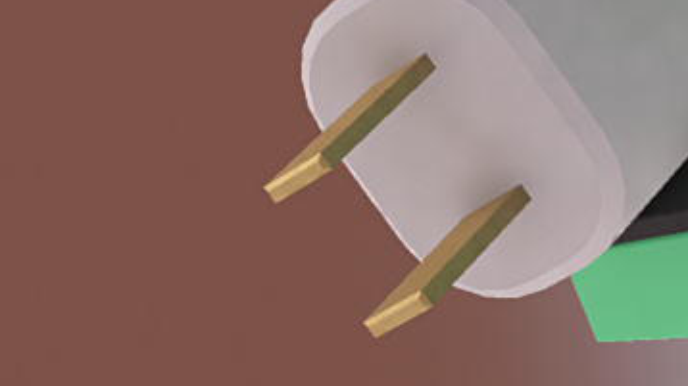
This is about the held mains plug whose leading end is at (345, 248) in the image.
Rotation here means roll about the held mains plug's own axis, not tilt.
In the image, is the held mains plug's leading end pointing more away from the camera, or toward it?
Toward
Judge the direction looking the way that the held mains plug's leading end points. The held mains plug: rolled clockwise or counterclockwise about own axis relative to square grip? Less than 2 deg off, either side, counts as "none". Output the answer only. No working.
Clockwise
